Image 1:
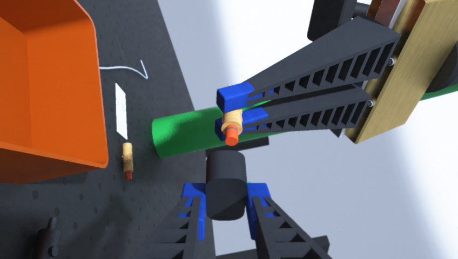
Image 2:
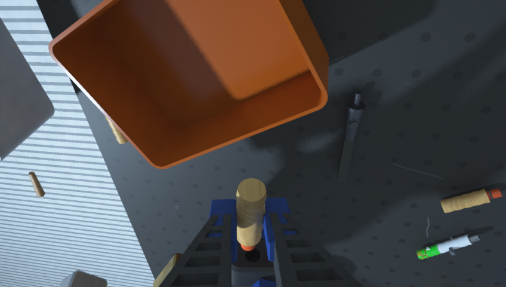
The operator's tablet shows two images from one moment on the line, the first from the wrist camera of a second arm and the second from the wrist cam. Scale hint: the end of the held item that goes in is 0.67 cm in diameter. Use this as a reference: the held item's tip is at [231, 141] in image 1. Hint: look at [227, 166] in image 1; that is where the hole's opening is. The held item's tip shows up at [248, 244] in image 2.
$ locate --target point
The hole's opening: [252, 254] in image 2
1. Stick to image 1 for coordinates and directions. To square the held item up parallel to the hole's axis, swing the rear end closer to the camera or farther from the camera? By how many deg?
closer, 1°
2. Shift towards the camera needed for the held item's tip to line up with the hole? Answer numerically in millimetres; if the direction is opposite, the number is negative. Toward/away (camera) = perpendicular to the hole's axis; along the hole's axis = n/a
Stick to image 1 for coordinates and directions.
-2.5
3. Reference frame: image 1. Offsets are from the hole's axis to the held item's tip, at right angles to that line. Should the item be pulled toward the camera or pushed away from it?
pushed
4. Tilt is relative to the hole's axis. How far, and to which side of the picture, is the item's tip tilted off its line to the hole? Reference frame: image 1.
3° to the left
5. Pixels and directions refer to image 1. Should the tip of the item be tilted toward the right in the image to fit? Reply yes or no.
yes
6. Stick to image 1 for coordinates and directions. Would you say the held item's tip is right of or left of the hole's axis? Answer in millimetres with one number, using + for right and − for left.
2.4
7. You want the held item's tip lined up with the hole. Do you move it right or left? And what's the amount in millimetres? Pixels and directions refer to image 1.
left, 2.4 mm
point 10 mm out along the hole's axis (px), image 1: [227, 150]
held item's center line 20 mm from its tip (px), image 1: [232, 116]
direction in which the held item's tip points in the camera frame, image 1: [-0.03, 0.68, -0.74]
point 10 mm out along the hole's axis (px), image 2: [253, 244]
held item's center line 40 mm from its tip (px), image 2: [251, 194]
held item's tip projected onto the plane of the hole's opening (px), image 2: [247, 259]
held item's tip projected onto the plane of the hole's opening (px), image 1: [232, 162]
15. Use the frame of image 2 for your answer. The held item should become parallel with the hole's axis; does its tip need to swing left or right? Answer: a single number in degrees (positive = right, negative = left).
1
